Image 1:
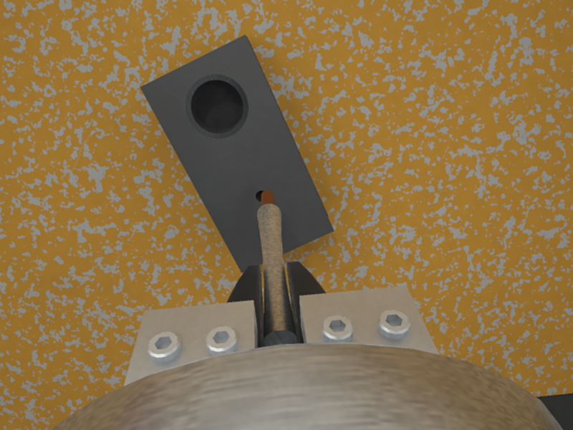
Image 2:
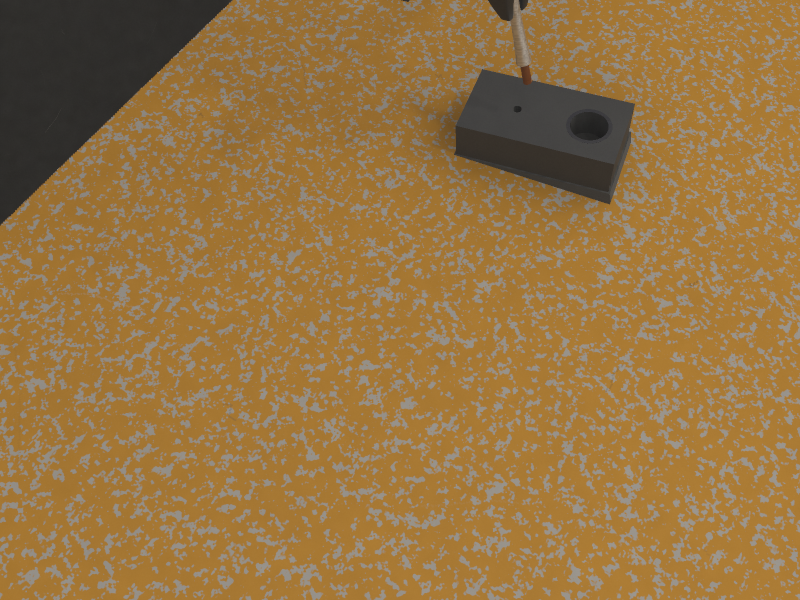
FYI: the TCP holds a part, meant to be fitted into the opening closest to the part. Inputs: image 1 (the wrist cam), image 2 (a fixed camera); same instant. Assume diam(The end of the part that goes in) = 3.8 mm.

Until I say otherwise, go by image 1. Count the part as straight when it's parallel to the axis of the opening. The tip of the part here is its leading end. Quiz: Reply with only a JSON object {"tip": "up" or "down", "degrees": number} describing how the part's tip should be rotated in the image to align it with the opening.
{"tip": "down", "degrees": 15}
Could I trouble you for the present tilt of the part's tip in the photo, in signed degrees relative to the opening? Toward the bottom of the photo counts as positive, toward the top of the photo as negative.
-15°
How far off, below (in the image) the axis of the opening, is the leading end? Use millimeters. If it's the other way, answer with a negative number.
-6
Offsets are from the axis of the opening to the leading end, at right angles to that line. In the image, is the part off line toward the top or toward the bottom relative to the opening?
Toward the top
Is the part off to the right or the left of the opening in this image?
The right
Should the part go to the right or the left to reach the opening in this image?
The left
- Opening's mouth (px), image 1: x=261, y=196
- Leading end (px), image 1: x=267, y=195
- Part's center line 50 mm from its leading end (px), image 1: x=278, y=318
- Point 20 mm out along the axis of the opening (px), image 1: x=262, y=212
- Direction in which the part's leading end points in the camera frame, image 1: [-0.07, -0.54, 0.84]
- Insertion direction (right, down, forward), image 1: [-0.06, -0.30, 0.95]
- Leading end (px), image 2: x=527, y=82
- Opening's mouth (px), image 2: x=517, y=109
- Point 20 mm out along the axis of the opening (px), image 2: x=519, y=77
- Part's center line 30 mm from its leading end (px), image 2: x=516, y=22
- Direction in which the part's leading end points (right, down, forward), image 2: [0.25, 0.66, 0.71]
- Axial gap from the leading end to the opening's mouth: 22 mm
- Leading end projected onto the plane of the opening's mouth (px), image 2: x=524, y=117
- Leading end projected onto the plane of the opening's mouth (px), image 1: x=265, y=179
